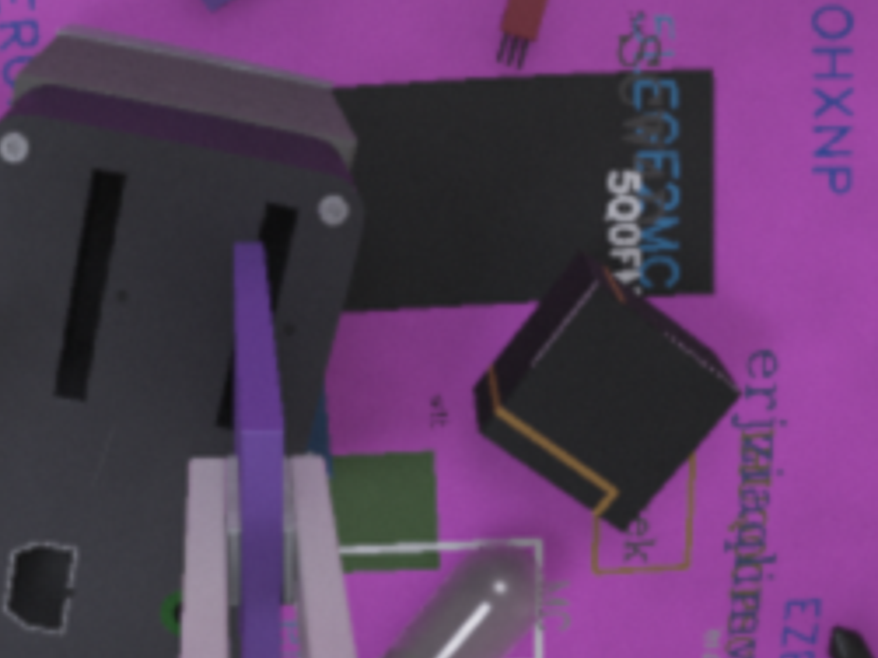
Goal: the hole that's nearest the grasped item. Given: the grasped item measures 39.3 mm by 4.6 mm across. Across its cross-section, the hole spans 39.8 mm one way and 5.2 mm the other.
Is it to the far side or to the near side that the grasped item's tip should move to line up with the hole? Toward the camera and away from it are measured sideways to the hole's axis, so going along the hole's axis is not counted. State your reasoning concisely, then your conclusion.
Leading end at (248, 357), hole at (255, 322)
Gap along the axis ≈ 0.1 mm
Pushed straight in, it lands at (248, 357)
Its miss has a component of 34.7 px to the far side
Scale that way ≈ 5.69 px/mm
Offset = 34.7 / 5.69 = 6.1 mm
Final answer: near side
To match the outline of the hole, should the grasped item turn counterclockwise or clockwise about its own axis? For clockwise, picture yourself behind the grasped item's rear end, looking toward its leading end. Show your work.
Across its leading end, its midline runs from (234, 358) to (262, 357)
Matched to the hole, that would run from (234, 355) to (261, 360)
So it's rolled about 12° counterclockwise
Final answer: clockwise
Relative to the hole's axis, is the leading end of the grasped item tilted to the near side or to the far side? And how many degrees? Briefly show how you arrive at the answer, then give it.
If it were straight, the grasped item would be seen about 22° from end-on
It's seen about 22° from end-on
Its rear end leans 22 - 22 = 0°
Final answer: 0°
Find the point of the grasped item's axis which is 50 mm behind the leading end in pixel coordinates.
(256, 501)
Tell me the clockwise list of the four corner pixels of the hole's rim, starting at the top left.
(266, 203), (298, 209), (245, 433), (215, 427)
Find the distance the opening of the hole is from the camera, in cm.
20.2 cm
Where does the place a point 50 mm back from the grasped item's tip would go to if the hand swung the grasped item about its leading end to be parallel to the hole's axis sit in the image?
(256, 501)
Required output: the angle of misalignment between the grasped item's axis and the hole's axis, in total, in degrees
0°
